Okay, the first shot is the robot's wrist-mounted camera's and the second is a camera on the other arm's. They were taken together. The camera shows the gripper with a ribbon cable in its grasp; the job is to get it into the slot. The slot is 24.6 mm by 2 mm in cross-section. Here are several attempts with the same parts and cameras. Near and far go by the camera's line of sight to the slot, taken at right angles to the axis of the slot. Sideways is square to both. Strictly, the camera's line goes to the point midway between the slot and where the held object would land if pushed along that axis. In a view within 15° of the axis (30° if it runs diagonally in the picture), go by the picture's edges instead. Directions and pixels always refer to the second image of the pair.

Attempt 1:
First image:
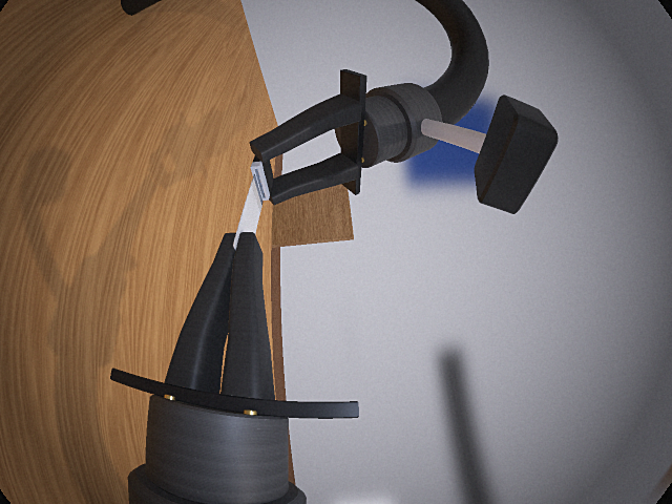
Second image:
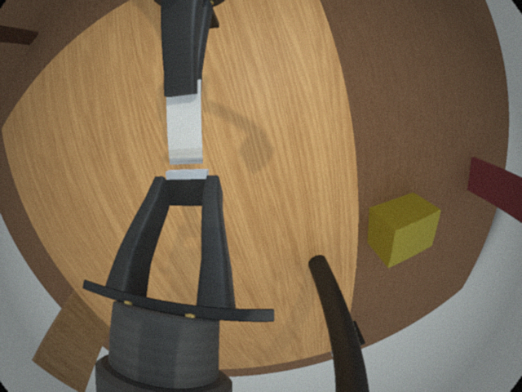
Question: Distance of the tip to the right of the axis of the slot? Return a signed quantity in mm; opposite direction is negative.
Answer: 0.0
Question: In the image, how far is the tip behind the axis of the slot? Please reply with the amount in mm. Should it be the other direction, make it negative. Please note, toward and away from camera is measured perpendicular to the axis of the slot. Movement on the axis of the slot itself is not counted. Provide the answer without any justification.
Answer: 0.0

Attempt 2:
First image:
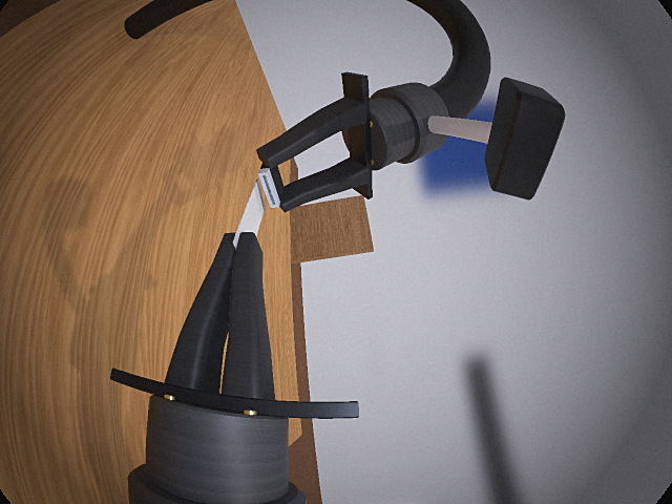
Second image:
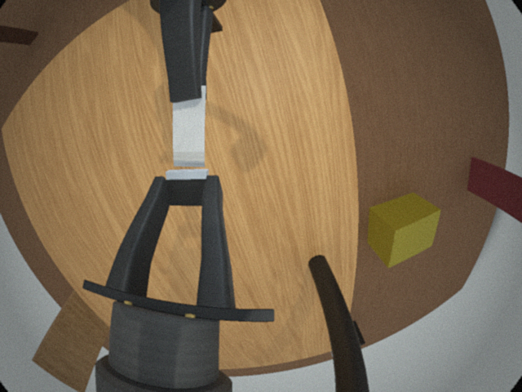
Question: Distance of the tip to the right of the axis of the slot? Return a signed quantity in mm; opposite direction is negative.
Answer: 1.7
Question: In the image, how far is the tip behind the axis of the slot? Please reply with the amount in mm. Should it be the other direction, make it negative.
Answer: 4.9

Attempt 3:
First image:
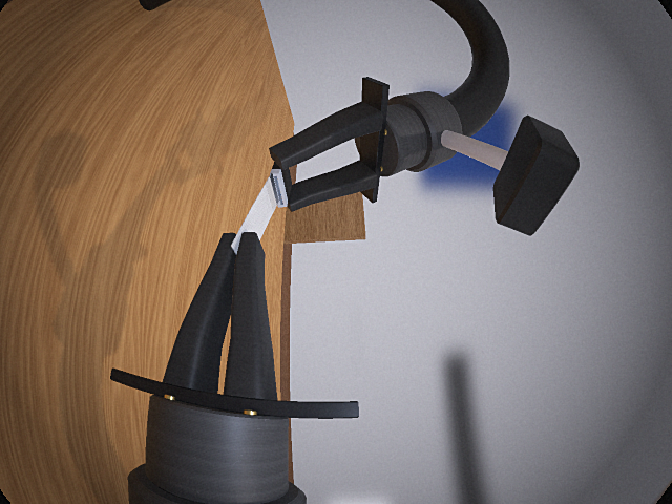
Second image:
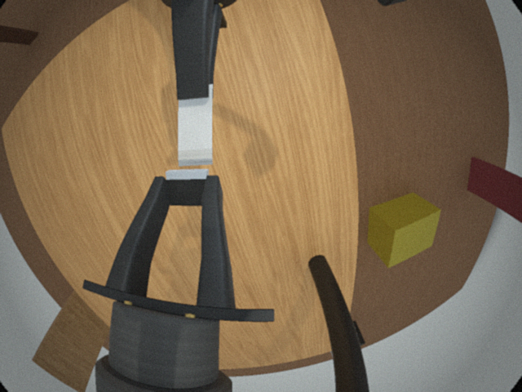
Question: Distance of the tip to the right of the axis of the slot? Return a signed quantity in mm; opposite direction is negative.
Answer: 5.9

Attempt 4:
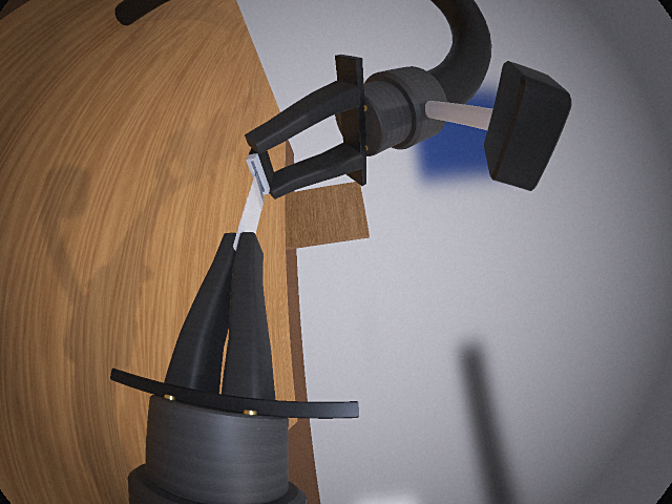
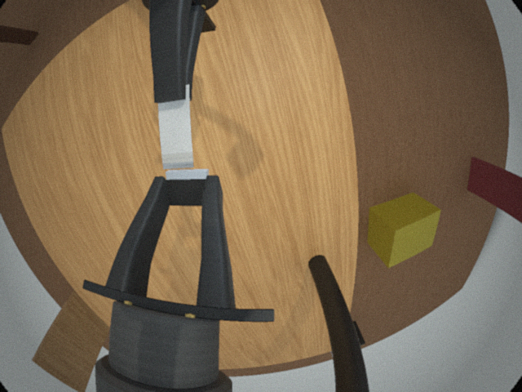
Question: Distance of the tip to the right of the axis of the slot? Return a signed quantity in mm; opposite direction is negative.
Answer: -5.5

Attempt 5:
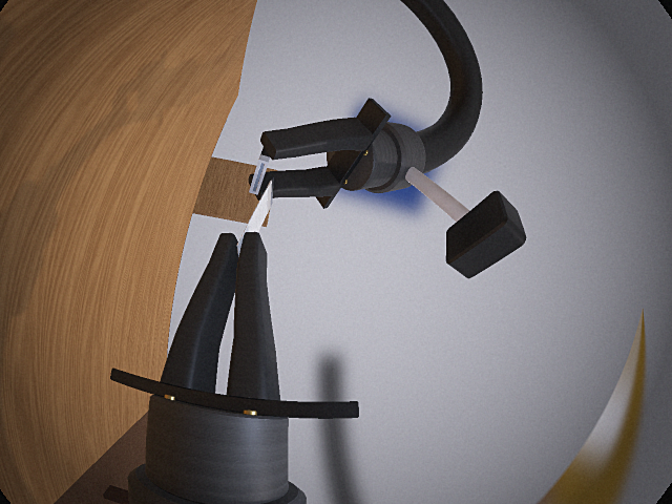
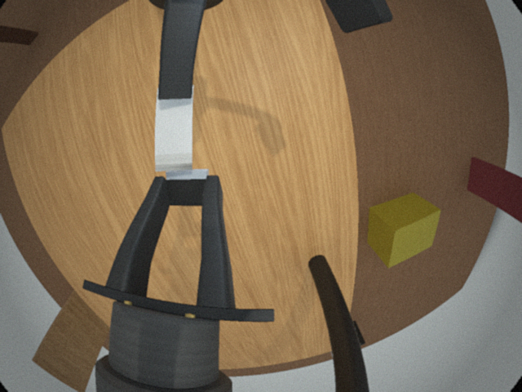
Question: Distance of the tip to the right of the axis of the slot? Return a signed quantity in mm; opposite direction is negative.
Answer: -8.3
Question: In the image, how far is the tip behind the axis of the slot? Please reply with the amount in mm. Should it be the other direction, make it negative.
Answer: -8.5

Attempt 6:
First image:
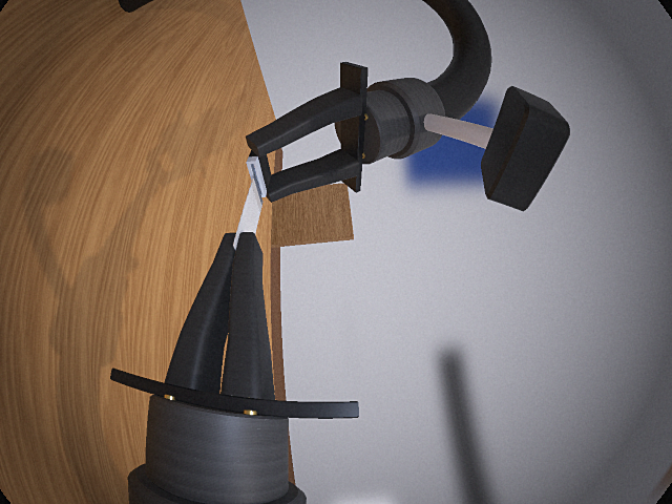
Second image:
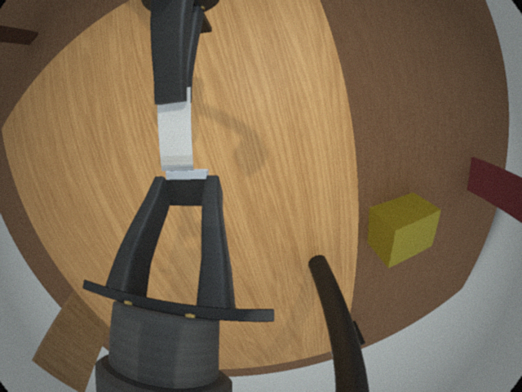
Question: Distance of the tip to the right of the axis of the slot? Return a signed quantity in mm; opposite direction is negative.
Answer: -6.2
